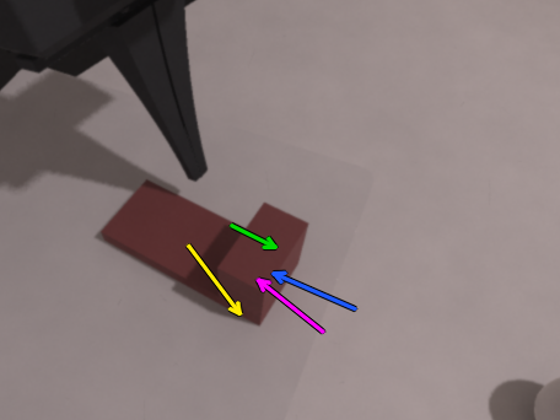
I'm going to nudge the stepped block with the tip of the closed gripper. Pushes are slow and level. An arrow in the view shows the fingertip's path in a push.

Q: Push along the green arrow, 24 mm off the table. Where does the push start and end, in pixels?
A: From (231, 225) to (275, 247)

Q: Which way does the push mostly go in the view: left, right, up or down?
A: right

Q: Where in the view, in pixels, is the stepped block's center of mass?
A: (225, 253)

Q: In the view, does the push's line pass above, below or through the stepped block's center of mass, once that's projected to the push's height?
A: Above it

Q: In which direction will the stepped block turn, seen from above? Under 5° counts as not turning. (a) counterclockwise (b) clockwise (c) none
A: b
